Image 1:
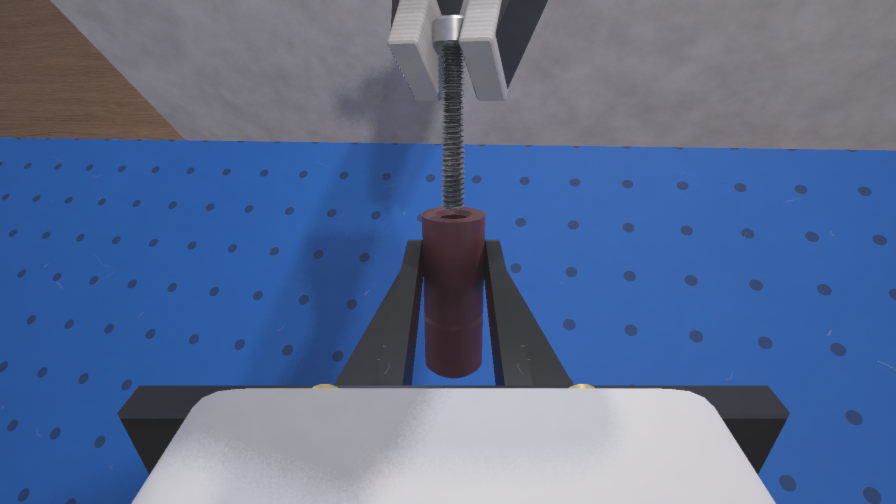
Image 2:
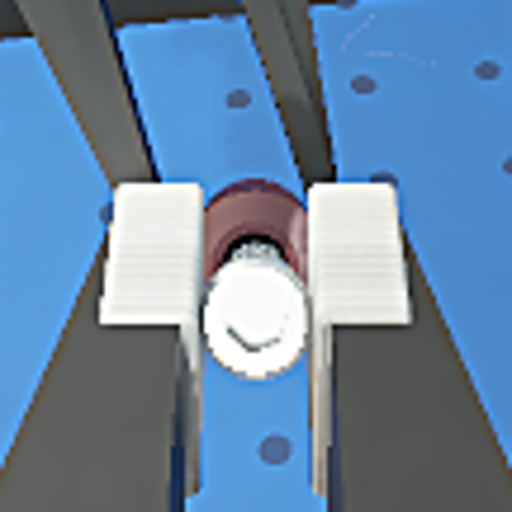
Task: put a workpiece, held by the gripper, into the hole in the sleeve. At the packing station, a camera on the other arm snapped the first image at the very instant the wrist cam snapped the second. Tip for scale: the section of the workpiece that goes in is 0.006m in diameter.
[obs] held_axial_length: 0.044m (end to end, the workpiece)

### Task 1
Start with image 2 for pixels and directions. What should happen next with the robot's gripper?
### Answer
It's lined up and straight, so guide it straight in.
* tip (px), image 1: (453, 206)
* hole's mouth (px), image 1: (453, 213)
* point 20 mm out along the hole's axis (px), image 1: (453, 134)
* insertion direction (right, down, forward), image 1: [0.00, 0.94, 0.34]
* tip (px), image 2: (256, 269)
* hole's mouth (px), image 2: (254, 268)
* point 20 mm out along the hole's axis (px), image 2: (254, 287)
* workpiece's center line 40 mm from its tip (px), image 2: (256, 314)
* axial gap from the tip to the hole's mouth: 2 mm
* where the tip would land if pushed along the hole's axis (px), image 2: (256, 268)
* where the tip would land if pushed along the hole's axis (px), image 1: (453, 213)
